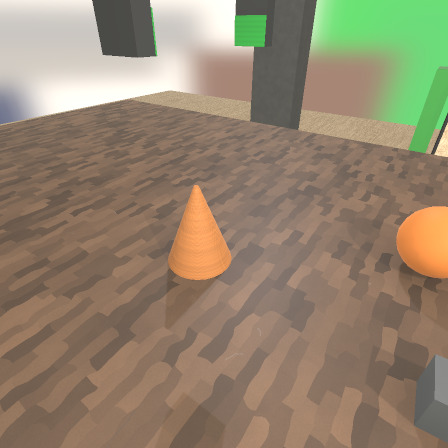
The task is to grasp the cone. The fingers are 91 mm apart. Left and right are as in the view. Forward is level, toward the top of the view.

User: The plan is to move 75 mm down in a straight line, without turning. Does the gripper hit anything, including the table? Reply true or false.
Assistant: false
